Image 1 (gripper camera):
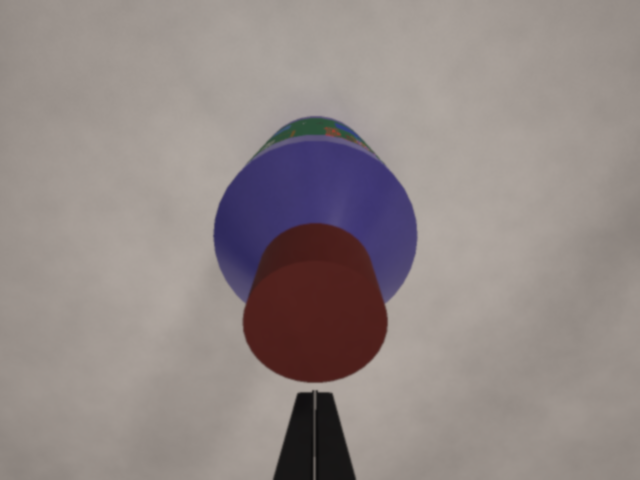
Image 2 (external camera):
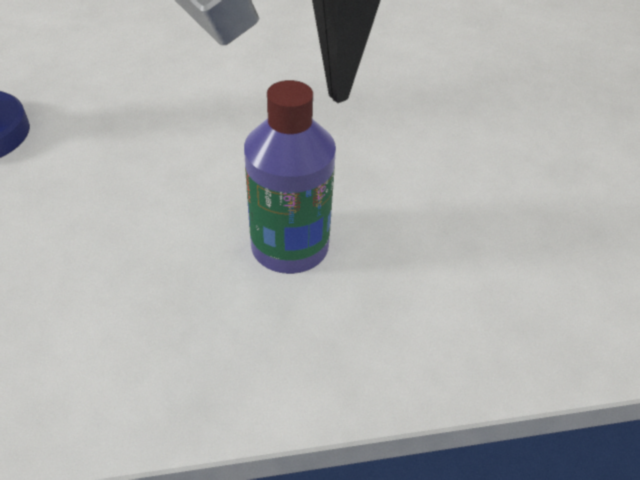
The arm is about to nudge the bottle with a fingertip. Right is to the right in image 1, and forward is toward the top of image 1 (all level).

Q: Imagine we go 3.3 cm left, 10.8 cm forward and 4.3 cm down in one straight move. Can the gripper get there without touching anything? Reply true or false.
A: false
